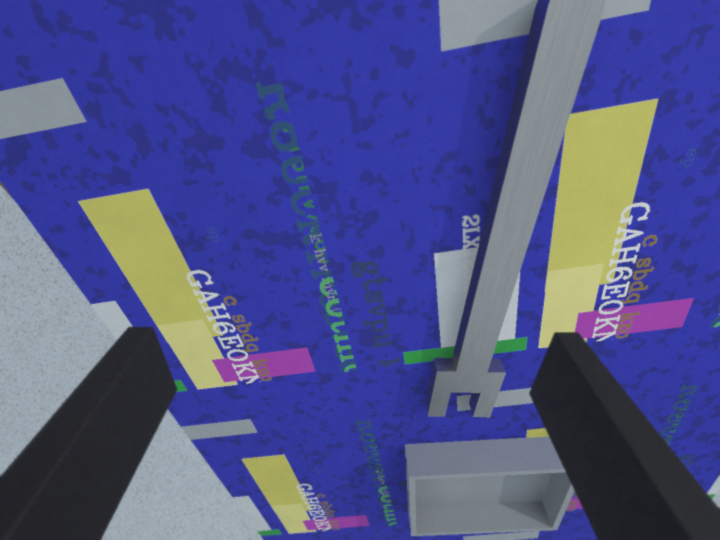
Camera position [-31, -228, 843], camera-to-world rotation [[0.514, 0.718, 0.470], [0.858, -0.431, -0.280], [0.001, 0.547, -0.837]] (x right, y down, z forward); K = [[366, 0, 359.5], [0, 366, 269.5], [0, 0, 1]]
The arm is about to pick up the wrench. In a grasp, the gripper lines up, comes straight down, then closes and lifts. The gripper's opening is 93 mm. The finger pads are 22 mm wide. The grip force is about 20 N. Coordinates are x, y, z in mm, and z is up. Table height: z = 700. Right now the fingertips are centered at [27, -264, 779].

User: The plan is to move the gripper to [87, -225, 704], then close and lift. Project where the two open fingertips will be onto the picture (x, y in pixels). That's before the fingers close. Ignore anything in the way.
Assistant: [395, 285] and [593, 288]

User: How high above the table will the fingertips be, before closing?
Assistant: 4 mm

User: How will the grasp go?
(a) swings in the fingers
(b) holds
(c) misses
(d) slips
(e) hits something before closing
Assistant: b

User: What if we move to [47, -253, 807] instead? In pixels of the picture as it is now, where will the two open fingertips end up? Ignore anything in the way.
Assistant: [221, 504] and [681, 508]

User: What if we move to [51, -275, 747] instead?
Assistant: [235, 343] and [492, 346]
